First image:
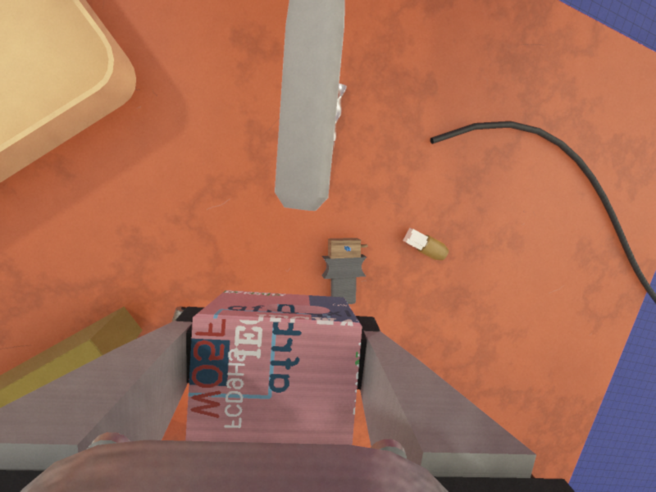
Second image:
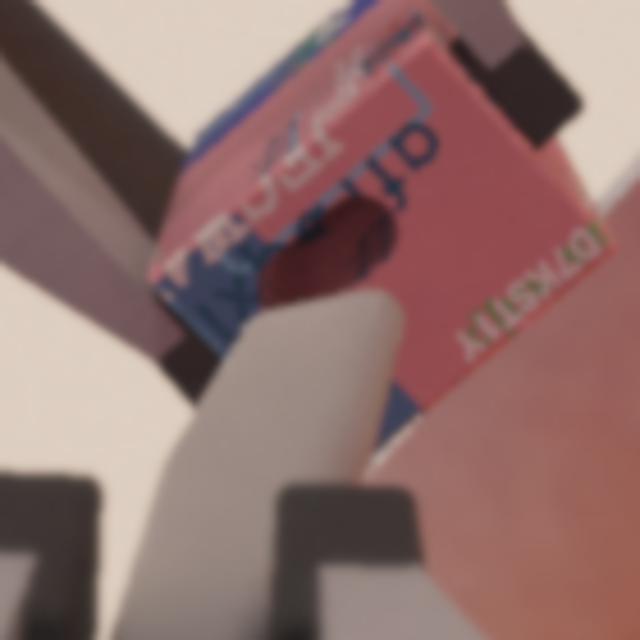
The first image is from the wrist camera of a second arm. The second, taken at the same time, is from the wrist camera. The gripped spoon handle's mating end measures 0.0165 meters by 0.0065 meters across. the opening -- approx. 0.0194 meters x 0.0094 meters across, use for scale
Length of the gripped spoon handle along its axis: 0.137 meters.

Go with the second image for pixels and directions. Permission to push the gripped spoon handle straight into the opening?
No. Swing the gripped spoon handle's rear end 5° right and 5° to the far side, pivoting on its leading end. Roll it 28° counterclockwise, as seen from its rear end. Shift the gripped spoon handle 2.1 mm to the far side. Then slide it straight in.
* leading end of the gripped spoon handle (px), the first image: (299, 208)
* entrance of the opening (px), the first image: (297, 308)
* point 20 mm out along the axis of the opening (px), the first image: (302, 241)
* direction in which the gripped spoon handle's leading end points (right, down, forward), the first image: [-0.09, 0.98, 0.18]
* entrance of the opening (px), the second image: (327, 260)
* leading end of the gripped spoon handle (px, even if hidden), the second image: (326, 323)
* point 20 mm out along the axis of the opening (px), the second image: (326, 314)
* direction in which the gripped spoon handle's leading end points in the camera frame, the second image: [0.05, -0.10, 0.99]
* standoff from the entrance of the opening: 29.5 mm
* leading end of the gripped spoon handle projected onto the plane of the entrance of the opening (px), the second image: (327, 243)
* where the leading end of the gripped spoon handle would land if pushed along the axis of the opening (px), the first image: (292, 309)
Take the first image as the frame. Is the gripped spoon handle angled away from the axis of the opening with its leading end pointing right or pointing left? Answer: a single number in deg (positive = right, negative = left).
0
